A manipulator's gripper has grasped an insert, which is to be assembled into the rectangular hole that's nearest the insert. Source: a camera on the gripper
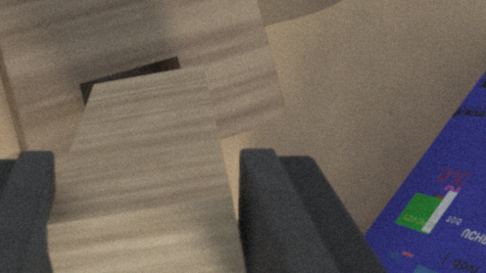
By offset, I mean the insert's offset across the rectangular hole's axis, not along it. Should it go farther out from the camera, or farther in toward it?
Farther in toward the camera, 2 mm.

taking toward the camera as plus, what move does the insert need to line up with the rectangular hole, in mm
+2 mm

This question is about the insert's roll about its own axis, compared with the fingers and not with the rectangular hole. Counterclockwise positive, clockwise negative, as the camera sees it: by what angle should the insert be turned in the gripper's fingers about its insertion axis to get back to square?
-10°

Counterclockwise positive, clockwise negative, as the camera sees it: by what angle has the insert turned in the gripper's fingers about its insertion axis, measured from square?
10°

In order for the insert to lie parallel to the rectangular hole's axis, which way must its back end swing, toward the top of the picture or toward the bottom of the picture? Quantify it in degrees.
up, 18°

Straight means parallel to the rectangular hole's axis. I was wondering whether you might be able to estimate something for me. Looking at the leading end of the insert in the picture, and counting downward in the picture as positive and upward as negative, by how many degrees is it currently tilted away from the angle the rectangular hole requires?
-18°

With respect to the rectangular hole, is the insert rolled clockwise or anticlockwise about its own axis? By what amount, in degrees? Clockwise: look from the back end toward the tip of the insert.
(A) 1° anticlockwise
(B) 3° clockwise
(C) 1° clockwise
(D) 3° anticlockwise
B

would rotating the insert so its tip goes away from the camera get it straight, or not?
no

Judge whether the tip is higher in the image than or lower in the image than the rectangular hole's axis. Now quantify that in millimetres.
lower, 1 mm

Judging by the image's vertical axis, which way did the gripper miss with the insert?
Down

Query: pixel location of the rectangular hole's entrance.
(137,99)

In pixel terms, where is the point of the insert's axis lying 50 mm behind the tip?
(150,173)

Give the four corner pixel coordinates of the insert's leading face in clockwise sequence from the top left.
(93,84), (202,64), (213,125), (106,143)

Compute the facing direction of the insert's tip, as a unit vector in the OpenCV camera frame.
[0.05, -0.20, 0.98]

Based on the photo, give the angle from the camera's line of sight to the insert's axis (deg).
18°

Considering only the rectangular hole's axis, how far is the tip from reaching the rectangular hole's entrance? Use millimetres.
12 mm

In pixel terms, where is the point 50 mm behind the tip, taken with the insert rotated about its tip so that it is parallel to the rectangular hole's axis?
(219,117)

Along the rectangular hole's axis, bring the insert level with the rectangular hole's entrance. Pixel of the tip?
(142,102)

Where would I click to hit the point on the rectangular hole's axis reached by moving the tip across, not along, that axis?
(148,101)
